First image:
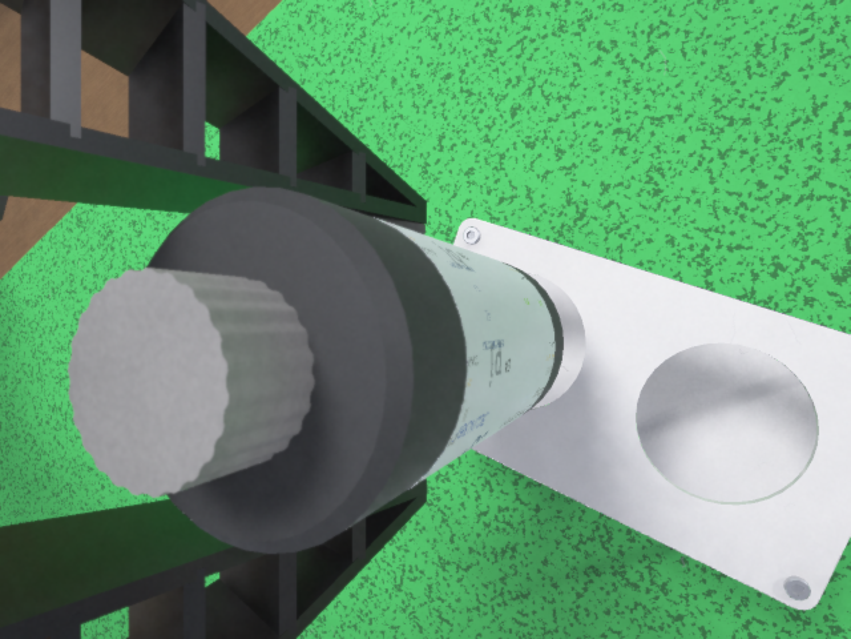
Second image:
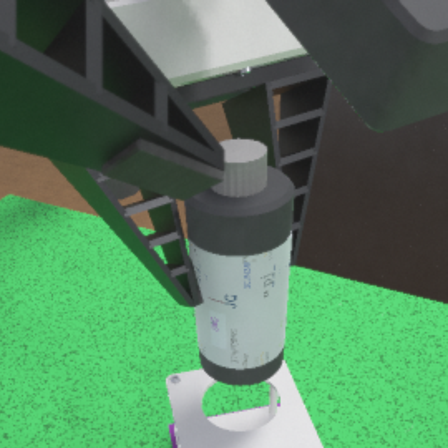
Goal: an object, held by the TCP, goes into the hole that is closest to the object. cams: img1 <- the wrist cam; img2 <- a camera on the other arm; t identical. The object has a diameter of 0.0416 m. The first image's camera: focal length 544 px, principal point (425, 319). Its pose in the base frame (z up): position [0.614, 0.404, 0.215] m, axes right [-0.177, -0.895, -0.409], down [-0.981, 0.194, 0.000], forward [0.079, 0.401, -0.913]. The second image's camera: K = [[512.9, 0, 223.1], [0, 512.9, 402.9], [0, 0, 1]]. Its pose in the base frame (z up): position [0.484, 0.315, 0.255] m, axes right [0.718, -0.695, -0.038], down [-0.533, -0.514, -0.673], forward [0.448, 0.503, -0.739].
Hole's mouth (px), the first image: (514, 341)
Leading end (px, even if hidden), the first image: (483, 341)
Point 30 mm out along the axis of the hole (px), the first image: (483, 345)
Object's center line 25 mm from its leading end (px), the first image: (447, 345)
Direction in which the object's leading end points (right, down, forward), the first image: [0.41, 0.00, 0.91]
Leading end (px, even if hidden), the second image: (241, 359)
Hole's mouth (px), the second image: (240, 400)
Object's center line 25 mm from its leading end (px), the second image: (240, 319)
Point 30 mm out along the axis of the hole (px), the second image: (239, 359)
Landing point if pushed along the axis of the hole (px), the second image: (242, 399)
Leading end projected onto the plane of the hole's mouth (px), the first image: (513, 337)
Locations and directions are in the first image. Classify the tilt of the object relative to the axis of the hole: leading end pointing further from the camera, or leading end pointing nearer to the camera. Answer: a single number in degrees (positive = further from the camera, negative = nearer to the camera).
0
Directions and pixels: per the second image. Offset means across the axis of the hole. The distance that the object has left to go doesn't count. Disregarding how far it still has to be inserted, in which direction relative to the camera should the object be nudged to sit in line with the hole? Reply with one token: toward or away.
toward
